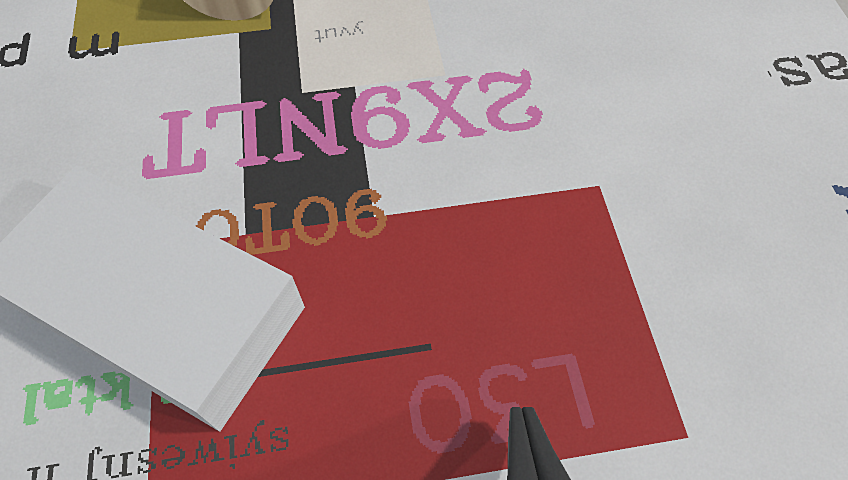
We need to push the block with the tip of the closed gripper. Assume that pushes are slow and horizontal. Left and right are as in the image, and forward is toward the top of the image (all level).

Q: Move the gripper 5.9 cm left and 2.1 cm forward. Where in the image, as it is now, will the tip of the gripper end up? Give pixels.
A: [239, 324]

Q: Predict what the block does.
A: It slides along with almost no turn.

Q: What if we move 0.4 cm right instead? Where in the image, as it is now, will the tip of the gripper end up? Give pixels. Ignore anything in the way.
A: [540, 421]
